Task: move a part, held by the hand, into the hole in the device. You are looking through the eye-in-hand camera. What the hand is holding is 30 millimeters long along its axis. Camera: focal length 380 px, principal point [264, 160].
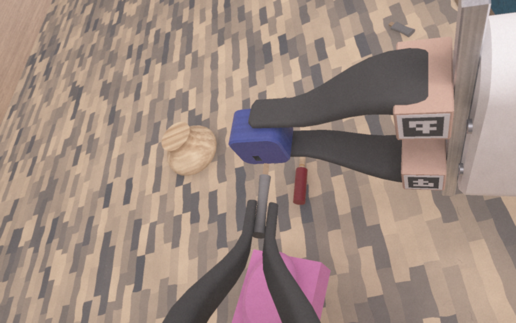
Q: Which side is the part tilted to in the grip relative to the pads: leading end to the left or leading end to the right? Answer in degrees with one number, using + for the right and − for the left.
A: -1
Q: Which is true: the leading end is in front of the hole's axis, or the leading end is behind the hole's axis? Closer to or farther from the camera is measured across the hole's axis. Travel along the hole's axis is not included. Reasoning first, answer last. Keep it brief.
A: Leading end at [266, 165], hole at [257, 158]
Gap along the axis ≈ 6.5 mm
Pushed straight in, it lands at [268, 151]
Its miss has a component of 8.1 px toward the viewer
Scale that way ≈ 0.94 px/mm
Offset = 8.1 / 0.94 = 8.6 mm
Answer: In front
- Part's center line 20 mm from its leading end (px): [261, 210]
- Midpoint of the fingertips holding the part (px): [262, 208]
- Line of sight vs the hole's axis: 66°
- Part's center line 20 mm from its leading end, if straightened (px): [260, 210]
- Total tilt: 1°
